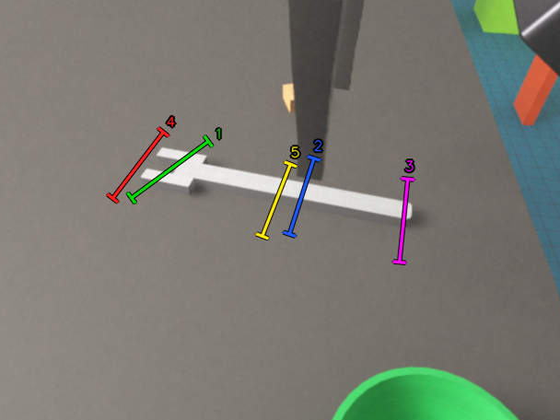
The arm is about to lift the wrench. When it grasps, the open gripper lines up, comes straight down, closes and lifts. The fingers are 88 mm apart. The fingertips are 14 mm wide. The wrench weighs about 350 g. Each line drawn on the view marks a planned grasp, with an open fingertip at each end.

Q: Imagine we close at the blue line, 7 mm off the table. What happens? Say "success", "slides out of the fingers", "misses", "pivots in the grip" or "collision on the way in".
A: success
